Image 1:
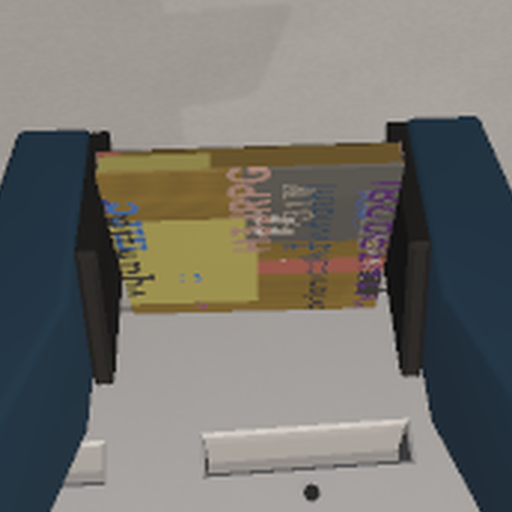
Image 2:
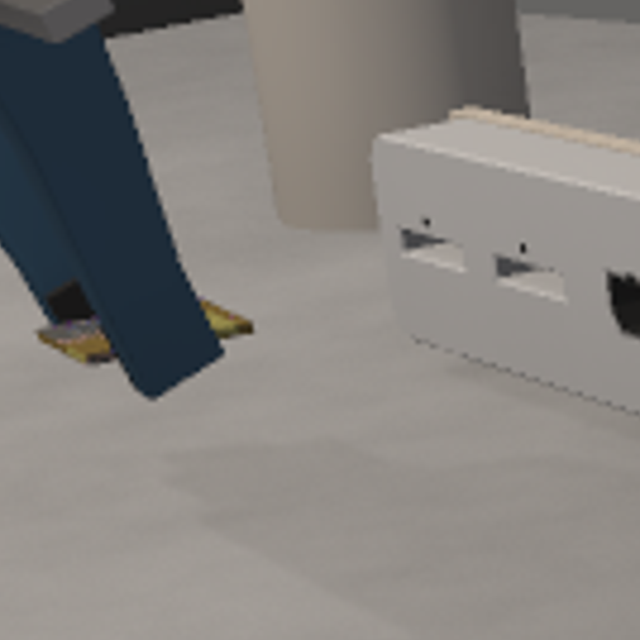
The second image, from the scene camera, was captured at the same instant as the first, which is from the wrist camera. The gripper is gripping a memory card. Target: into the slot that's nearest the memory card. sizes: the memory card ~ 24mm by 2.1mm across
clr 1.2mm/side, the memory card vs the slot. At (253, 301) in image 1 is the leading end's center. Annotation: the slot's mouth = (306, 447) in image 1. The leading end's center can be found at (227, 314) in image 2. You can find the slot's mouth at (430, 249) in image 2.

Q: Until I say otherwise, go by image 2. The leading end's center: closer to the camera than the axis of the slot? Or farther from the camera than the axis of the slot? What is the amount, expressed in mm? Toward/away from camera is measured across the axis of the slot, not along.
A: 5.3 mm closer
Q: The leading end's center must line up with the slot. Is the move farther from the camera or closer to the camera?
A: Farther
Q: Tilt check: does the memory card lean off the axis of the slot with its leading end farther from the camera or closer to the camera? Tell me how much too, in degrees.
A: 0°
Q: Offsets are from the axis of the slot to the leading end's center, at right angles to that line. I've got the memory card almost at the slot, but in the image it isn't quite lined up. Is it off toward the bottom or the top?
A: bottom
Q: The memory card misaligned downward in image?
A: Yes
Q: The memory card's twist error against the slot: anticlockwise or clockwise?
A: The twist error is clockwise.
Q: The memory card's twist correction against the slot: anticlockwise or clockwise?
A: The twist correction is anticlockwise.
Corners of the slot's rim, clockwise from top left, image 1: (204, 437), (406, 422), (411, 458), (206, 473)
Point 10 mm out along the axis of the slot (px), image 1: (308, 425)
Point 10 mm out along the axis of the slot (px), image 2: (383, 259)
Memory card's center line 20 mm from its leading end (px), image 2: (124, 335)
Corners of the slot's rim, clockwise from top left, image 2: (398, 229), (460, 247), (463, 269), (402, 251)
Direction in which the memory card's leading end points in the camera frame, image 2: [0.81, -0.22, 0.55]
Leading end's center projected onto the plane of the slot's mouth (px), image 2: (446, 266)
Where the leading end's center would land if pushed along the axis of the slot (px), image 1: (258, 431)
